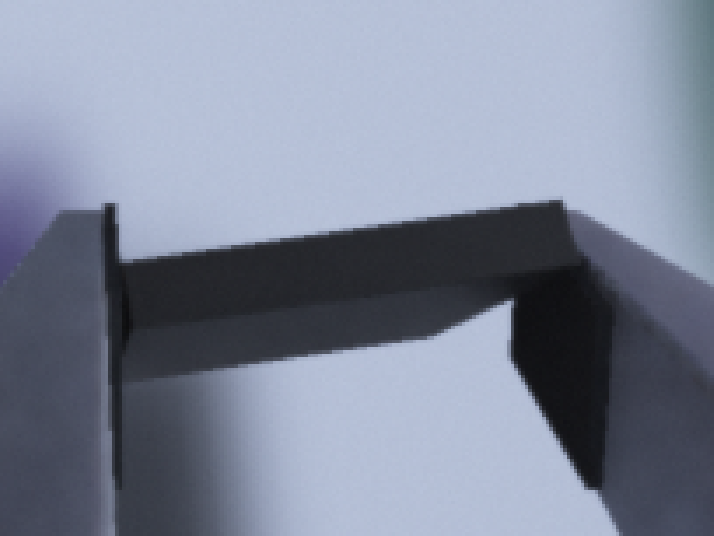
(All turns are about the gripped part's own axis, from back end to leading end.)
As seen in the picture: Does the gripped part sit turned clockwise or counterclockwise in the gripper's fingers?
Counterclockwise
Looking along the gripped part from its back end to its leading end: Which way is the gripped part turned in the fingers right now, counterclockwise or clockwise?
Counterclockwise
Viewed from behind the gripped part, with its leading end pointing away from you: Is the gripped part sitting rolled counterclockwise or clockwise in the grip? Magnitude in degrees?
8 deg counterclockwise
